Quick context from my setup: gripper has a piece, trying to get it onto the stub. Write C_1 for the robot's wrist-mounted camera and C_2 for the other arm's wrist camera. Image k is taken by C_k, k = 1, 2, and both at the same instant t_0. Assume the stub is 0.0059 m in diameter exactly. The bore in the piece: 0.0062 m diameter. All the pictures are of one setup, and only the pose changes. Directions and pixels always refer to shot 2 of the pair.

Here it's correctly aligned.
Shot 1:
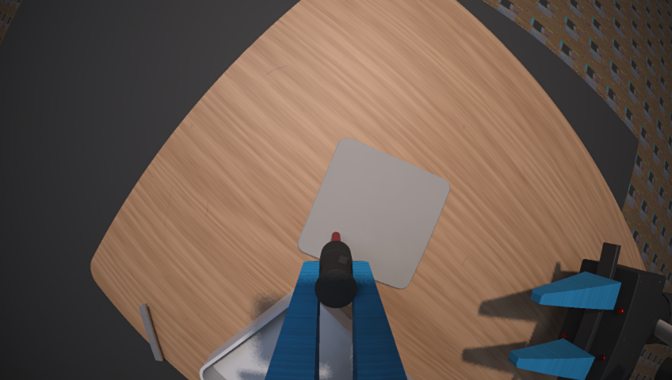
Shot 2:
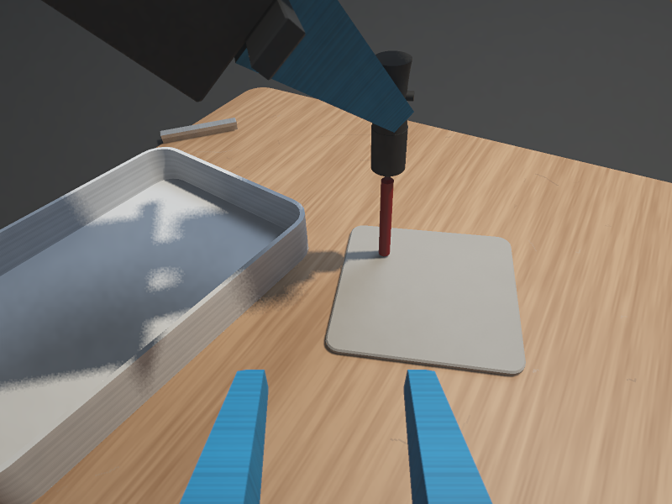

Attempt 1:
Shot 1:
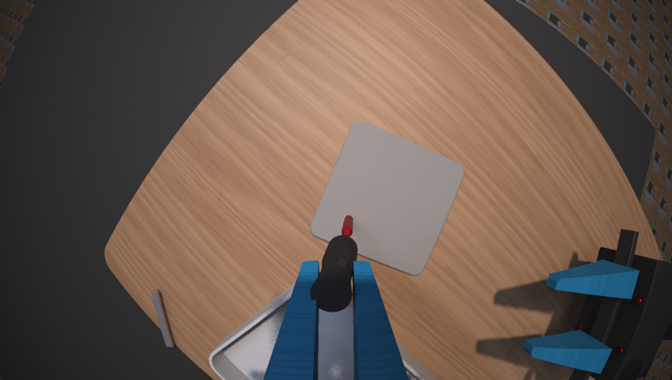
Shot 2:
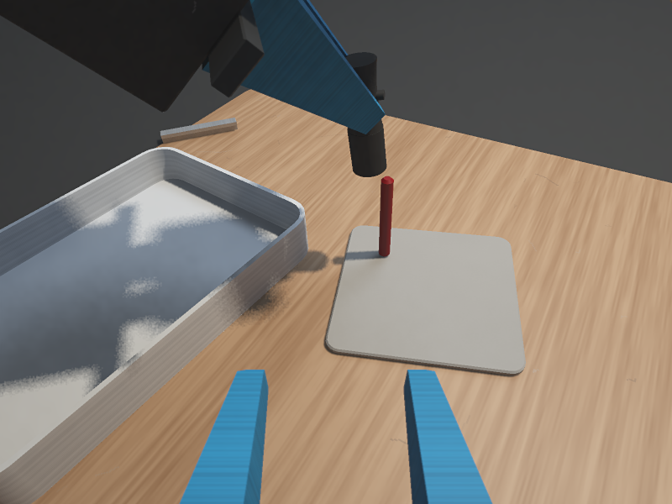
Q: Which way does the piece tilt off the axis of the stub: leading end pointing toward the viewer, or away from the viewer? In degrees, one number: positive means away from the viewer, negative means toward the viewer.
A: -1

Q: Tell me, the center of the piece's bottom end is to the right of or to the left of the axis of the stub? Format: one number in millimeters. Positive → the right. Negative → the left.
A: -8.1

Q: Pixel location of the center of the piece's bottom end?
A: (369, 168)

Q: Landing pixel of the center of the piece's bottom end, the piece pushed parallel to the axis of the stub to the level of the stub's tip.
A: (369, 178)

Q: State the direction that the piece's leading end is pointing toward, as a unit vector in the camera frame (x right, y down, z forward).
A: [0.14, 0.74, 0.66]

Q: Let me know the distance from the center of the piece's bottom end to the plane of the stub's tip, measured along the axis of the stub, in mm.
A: 5.4 mm

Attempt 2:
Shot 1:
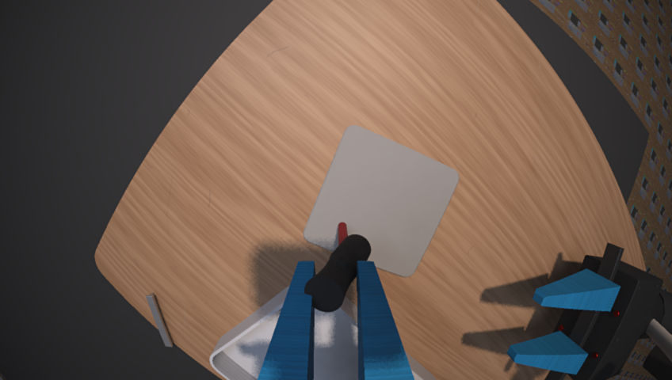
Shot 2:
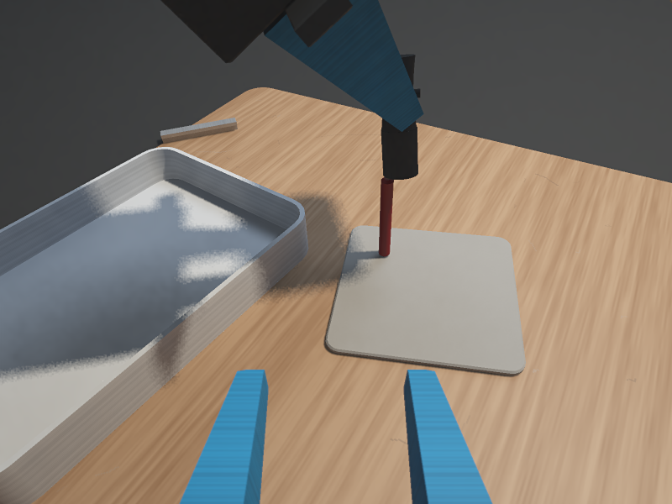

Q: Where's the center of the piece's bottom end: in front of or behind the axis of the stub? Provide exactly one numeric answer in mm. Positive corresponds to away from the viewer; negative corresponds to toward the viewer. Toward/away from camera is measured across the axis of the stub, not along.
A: -4.2

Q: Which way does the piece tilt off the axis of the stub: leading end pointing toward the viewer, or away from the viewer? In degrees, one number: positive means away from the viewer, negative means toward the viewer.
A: -17

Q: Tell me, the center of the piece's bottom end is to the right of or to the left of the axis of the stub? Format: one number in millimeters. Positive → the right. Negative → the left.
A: 5.7

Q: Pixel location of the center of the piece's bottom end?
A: (400, 174)

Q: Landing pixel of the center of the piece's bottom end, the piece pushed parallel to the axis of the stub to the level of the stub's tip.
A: (400, 183)

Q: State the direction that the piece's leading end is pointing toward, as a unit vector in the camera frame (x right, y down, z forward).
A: [0.09, 0.90, 0.43]

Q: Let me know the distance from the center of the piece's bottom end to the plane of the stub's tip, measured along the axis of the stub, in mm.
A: 4.9 mm

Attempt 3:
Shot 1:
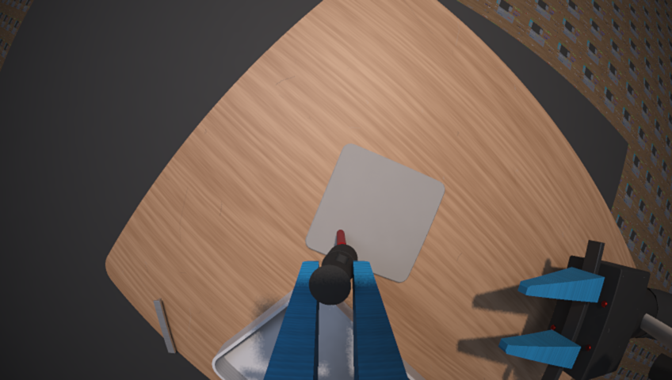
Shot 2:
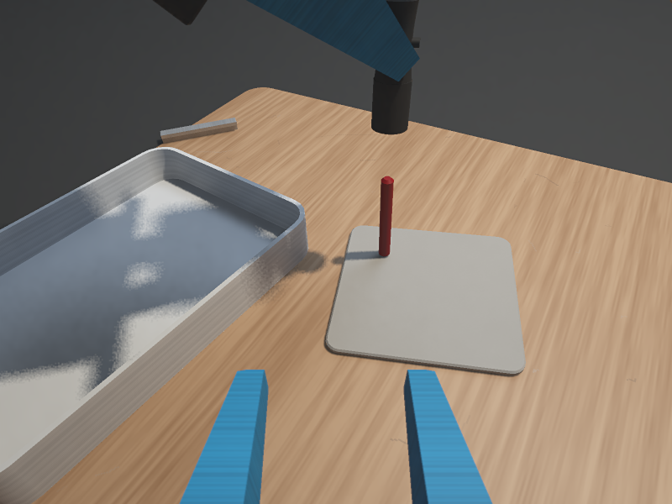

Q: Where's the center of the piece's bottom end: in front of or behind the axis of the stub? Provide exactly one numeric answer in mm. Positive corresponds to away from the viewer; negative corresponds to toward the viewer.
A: 0.0

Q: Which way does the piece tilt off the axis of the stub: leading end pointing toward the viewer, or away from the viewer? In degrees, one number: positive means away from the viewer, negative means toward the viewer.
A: -7

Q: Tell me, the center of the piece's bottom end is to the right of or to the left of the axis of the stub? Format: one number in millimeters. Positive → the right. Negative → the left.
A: -0.1

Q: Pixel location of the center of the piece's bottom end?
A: (389, 127)

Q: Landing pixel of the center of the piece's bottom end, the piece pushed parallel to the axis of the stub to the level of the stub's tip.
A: (387, 178)

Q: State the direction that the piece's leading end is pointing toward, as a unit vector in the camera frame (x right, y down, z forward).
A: [0.00, 0.81, 0.58]

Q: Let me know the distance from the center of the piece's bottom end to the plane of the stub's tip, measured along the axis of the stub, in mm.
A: 25.0 mm
